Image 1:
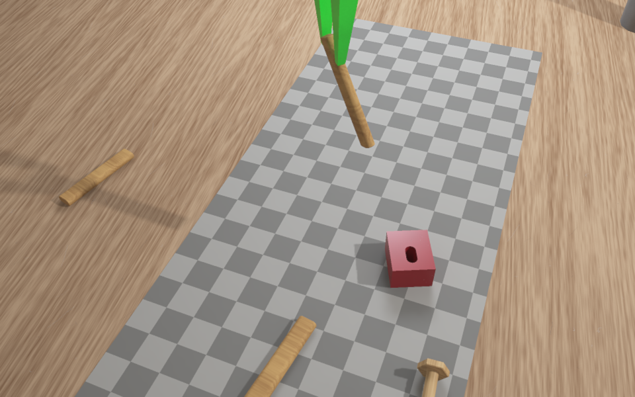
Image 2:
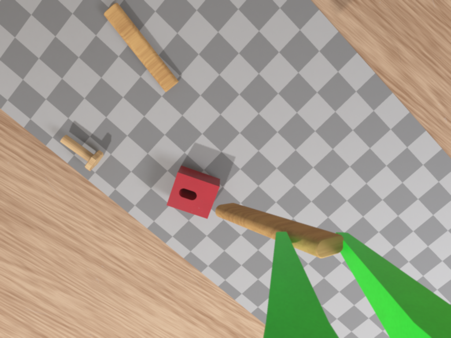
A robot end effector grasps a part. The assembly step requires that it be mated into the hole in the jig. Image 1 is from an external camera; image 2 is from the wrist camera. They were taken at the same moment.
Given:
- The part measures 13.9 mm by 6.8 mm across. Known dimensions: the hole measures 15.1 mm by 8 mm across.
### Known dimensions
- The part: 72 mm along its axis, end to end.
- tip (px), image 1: (368, 145)
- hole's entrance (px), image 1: (411, 254)
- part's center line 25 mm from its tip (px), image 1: (354, 109)
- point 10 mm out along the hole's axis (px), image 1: (412, 245)
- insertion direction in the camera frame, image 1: [0.02, 0.68, 0.73]
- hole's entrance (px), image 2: (187, 194)
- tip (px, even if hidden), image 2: (226, 209)
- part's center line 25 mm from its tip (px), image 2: (252, 219)
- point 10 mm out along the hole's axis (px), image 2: (186, 198)
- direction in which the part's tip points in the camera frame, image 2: [-0.49, -0.06, 0.87]
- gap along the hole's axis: 88.1 mm
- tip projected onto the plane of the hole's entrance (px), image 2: (226, 166)
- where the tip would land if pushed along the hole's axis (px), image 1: (362, 233)
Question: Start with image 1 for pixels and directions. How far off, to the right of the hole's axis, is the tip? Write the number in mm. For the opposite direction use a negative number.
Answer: -36.7
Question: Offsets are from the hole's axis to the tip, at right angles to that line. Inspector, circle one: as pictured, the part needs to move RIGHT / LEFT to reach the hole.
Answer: Right
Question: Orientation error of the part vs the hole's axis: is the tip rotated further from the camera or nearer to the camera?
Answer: nearer
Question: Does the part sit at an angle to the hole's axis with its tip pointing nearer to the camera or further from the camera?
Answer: nearer
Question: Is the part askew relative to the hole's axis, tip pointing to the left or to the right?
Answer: right
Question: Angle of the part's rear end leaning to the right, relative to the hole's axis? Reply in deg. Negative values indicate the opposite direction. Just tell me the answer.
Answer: -24
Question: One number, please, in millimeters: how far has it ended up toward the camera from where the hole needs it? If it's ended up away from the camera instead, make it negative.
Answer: -14.4 mm
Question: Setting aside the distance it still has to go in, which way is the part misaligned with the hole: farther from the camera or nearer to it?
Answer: Farther
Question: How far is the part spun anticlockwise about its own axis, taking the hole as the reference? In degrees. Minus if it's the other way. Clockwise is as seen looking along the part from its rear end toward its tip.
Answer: 19
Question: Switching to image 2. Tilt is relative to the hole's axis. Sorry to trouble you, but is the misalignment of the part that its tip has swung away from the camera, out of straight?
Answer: Yes
